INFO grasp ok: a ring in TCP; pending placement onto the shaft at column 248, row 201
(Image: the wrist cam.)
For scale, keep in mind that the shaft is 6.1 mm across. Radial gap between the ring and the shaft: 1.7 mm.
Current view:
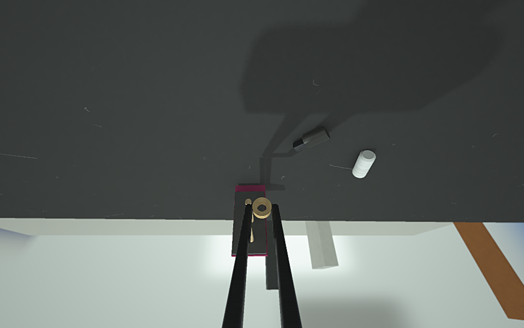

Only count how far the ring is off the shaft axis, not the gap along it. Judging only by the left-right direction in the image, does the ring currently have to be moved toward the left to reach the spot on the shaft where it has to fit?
Yes

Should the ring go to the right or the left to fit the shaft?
It should go to the left.

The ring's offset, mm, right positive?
12.6 mm

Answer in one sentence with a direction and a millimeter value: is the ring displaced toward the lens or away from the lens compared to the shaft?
It is displaced 9.0 mm toward the lens.

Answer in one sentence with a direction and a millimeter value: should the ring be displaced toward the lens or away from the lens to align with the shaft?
It should be displaced 9.0 mm away from the lens.
